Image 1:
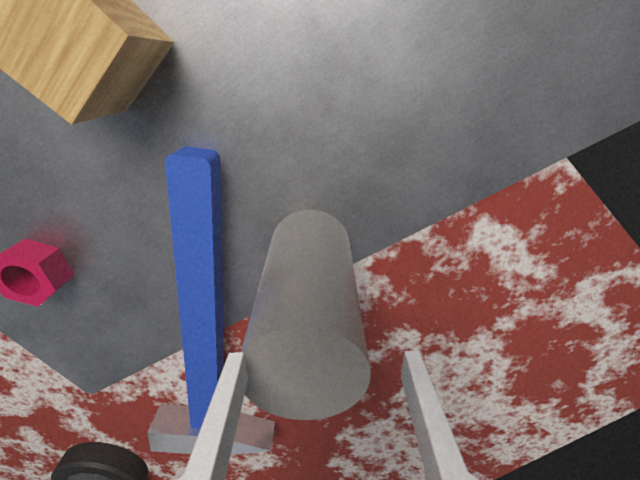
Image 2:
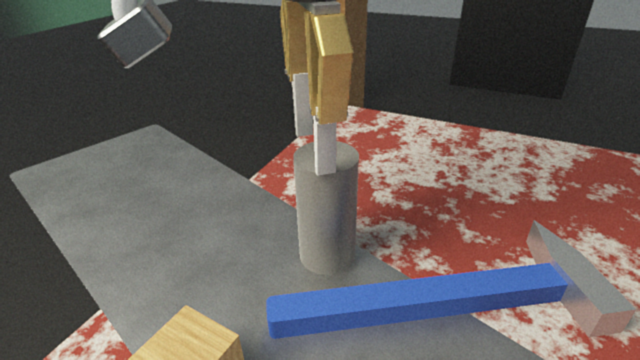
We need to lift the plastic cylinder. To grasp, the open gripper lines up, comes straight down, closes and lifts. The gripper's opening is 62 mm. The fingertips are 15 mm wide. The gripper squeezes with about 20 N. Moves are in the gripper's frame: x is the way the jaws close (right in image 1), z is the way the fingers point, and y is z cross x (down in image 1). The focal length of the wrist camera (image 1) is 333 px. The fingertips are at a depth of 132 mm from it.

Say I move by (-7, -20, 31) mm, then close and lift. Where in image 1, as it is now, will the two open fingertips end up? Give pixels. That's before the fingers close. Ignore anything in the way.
(238, 279) and (375, 278)

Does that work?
No

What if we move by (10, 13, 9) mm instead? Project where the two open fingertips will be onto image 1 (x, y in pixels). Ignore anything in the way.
(276, 370) and (418, 369)

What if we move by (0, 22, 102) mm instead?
(278, 271) and (367, 270)

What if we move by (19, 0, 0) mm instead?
(293, 365) and (450, 364)

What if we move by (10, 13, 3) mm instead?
(275, 382) and (422, 381)

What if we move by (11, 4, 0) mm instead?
(273, 373) and (428, 371)

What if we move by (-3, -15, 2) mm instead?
(235, 335) and (398, 333)

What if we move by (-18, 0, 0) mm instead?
(201, 366) and (358, 365)
